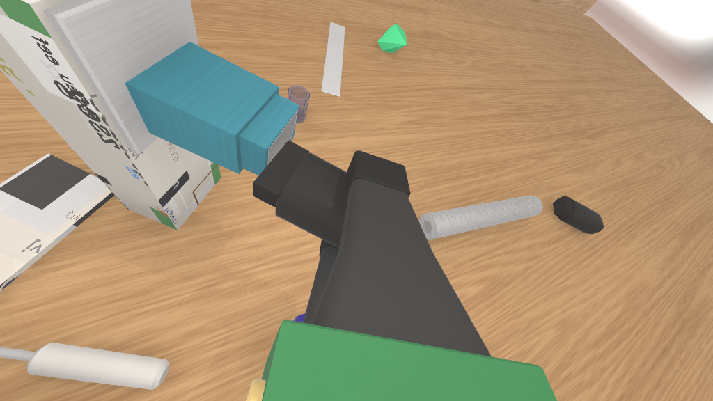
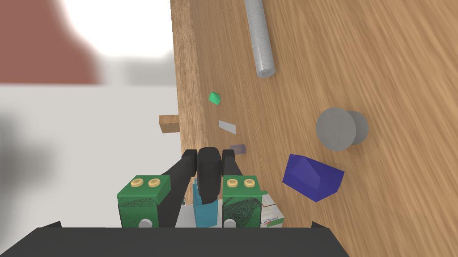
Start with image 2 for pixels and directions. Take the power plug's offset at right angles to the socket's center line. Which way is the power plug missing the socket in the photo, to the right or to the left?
It's missing it to the right.

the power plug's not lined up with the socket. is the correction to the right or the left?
to the left

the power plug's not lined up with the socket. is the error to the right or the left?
to the right

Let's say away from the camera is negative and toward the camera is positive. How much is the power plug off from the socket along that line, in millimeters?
+14.1 mm

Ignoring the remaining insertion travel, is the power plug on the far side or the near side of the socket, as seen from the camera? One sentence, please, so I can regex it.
It is on the near side.

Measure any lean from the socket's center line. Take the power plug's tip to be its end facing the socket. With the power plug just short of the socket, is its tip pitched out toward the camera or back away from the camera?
Back away from the camera
